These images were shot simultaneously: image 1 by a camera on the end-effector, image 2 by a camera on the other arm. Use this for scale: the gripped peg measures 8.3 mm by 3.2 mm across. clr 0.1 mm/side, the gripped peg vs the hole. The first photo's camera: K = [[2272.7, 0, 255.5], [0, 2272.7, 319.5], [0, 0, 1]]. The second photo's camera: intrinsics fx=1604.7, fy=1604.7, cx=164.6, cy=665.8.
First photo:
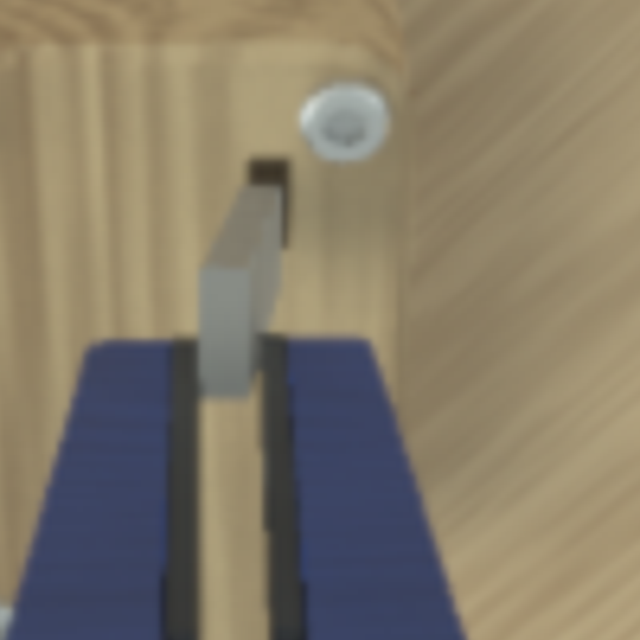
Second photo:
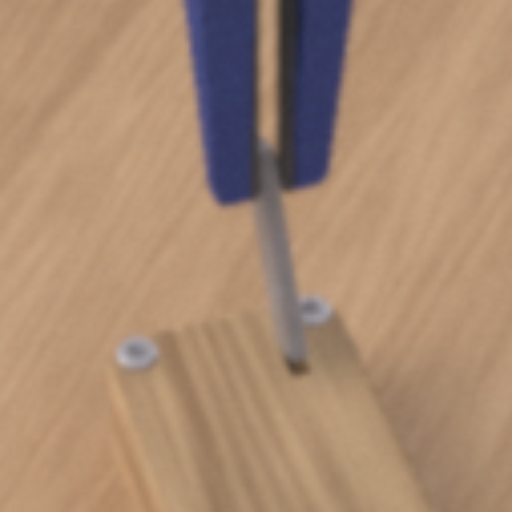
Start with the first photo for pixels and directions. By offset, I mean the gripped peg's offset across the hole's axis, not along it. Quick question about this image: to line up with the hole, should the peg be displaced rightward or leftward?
It should be displaced rightward.

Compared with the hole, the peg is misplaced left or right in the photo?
Left

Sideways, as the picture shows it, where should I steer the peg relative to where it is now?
Further right

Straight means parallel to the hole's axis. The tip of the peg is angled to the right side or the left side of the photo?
It is angled to the right side.

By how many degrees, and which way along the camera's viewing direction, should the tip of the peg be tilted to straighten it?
22.9° toward the camera

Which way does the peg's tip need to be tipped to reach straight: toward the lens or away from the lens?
Toward the lens, by 22.9°.

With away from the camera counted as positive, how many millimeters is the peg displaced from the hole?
1.0 mm
